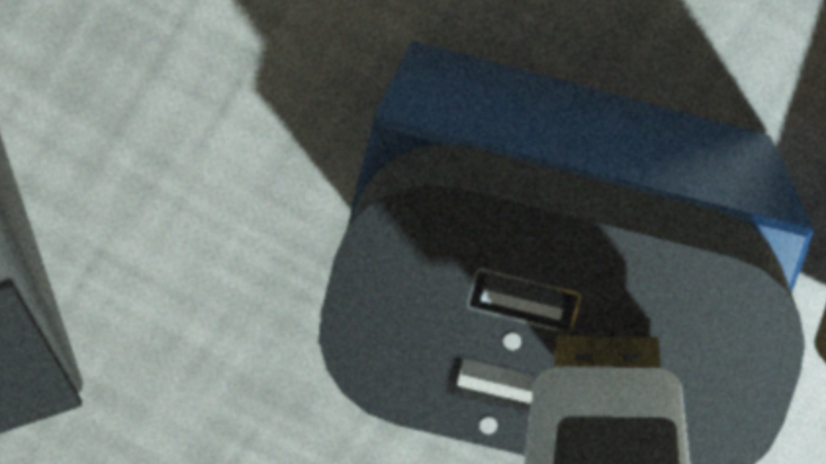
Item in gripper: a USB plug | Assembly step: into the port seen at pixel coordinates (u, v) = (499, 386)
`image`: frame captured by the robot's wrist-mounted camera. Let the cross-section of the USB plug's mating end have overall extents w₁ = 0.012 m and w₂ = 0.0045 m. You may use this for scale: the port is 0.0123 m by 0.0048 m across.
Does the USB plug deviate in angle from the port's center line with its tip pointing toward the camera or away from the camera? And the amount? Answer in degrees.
0°
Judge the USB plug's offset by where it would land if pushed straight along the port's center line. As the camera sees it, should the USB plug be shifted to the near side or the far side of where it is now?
the far side
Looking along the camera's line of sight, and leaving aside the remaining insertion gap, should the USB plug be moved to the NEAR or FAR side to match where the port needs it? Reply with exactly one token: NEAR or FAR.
FAR
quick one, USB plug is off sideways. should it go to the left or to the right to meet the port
to the left
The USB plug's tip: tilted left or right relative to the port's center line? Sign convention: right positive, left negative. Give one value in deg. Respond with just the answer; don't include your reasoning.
1
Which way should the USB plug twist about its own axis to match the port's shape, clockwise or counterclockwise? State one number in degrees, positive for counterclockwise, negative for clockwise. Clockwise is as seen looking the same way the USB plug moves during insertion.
-15
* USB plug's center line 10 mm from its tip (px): (607, 393)
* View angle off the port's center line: 27°
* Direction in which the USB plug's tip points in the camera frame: [0.00, -0.23, 0.97]
